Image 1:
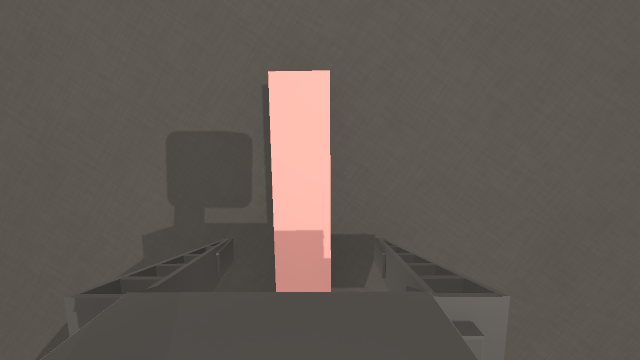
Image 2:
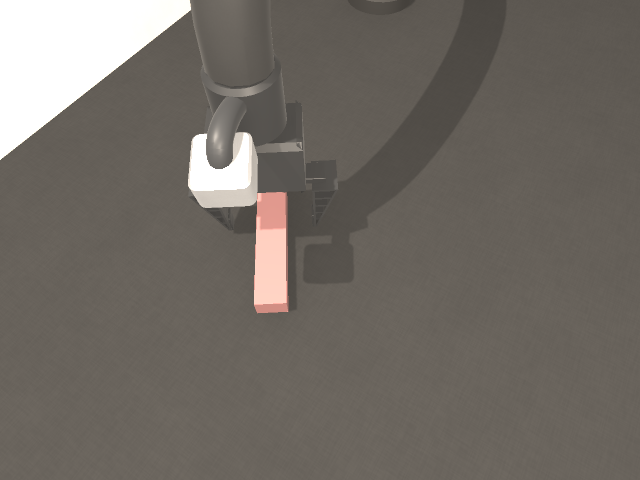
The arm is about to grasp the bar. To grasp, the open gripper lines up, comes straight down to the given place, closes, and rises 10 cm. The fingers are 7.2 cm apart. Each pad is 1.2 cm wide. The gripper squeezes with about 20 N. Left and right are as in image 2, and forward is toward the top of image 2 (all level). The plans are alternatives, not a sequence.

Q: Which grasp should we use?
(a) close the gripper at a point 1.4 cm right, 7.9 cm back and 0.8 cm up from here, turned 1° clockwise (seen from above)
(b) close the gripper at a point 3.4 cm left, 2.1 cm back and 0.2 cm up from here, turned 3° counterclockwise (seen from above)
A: (a)

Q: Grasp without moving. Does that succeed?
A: Yes

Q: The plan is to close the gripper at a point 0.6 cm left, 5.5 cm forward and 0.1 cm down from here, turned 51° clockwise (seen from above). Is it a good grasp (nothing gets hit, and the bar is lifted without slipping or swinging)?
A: No.

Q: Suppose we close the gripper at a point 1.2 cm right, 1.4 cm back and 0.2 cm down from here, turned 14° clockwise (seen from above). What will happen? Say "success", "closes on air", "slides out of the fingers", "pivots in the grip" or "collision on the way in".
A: success

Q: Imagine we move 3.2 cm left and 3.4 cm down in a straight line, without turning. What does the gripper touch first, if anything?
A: The table

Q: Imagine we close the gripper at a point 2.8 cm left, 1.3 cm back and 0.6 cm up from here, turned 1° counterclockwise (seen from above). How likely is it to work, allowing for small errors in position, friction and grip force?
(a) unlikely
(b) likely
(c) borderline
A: a

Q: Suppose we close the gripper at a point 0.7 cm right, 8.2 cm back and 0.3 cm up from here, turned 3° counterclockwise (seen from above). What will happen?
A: It's held firmly, and lifts cleanly.

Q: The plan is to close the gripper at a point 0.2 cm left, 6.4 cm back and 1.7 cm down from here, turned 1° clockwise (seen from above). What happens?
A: A finger hits the table on the way in.

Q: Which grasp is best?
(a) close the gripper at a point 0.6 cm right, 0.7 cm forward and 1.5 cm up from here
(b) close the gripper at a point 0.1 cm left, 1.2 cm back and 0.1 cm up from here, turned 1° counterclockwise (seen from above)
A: (b)

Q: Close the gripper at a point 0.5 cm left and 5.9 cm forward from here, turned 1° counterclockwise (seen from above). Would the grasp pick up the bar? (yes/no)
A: no
